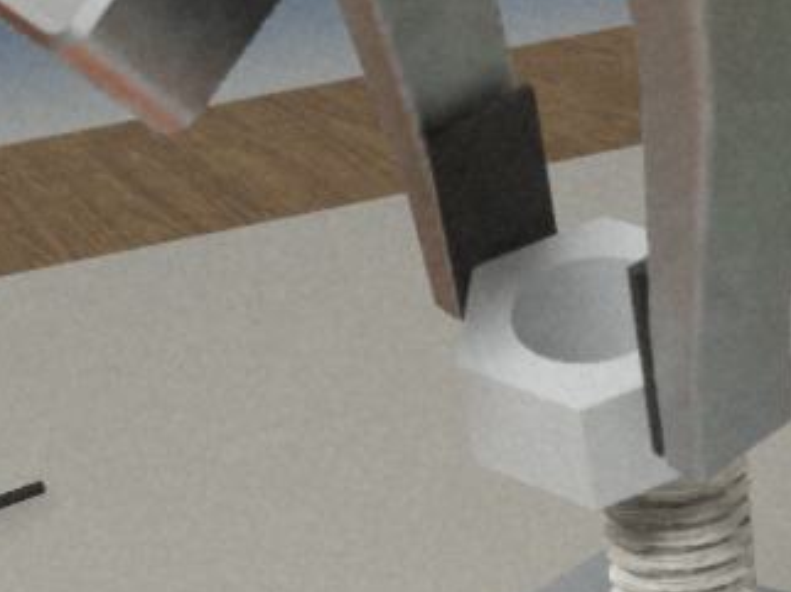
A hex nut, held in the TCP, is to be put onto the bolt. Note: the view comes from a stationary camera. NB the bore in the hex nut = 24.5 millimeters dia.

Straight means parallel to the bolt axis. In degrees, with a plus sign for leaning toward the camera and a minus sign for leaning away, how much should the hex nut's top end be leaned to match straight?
-22°
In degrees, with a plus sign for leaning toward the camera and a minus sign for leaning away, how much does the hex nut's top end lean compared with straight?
+22°
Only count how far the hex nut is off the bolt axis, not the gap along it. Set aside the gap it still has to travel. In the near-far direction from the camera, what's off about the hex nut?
It's too near the camera.
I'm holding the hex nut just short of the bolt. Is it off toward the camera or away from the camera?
It's off toward the camera.
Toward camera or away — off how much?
7 mm toward the camera.
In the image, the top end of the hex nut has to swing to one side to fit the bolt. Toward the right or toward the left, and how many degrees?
Toward the right, 2°
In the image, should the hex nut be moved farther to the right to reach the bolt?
Yes
